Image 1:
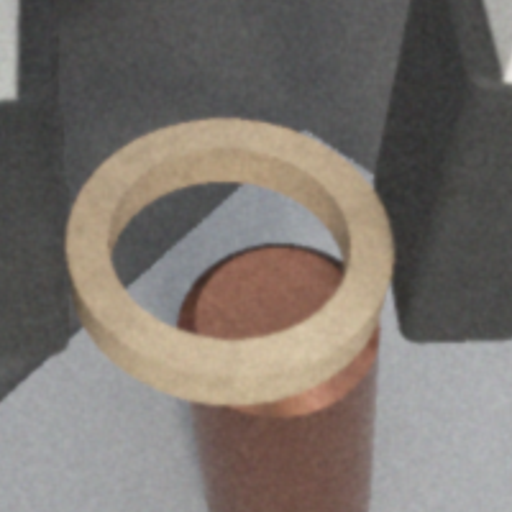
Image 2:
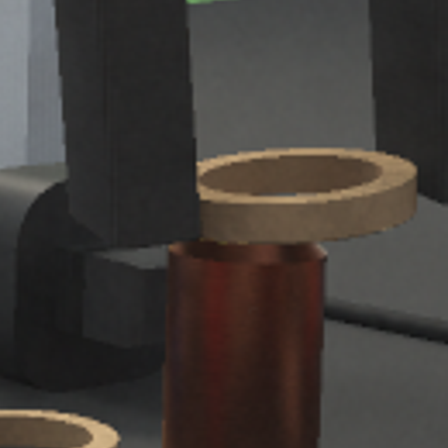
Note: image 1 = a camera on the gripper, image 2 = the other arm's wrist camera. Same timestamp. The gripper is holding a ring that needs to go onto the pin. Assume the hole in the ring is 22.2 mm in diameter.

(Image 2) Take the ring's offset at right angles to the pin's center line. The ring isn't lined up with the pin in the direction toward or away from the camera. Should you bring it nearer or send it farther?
Farther
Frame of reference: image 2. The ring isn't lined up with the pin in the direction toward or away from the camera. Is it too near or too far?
Too near
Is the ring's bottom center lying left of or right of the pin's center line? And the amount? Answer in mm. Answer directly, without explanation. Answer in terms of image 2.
right, 5 mm
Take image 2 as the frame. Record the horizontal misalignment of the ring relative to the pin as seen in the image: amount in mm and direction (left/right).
5 mm right
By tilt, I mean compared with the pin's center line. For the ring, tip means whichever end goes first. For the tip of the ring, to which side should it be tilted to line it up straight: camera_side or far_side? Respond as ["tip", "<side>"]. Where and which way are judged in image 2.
["tip", "camera_side"]
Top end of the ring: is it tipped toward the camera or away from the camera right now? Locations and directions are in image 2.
toward
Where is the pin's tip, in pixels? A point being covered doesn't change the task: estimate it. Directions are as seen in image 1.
[276, 315]
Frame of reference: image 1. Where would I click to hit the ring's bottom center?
[226, 271]
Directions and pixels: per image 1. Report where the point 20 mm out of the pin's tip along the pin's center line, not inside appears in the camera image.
[269, 189]
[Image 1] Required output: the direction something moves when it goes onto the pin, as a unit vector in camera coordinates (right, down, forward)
[0.14, 0.53, 0.83]
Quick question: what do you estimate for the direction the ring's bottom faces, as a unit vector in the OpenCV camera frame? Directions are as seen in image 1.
[0.03, 0.58, 0.81]
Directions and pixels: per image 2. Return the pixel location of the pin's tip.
[247, 233]
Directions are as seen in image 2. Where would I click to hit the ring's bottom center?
[292, 213]
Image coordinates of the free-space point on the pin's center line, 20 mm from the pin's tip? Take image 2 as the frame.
[253, 72]
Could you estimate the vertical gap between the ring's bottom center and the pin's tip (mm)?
3 mm
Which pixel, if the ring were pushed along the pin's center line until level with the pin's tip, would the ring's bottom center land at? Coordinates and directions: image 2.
[291, 237]
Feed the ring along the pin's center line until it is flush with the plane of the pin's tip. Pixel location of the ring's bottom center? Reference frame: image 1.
[228, 288]
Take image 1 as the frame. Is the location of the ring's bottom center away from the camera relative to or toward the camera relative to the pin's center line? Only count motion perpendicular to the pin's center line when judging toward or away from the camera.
away
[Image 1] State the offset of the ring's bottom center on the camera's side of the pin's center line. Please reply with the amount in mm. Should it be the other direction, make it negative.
-4
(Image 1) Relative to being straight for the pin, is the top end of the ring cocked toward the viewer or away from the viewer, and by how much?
Away from the viewer, 3°
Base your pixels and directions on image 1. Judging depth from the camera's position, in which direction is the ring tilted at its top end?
Away from the camera's position
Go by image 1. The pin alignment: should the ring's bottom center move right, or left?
right
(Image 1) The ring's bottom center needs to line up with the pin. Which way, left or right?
right
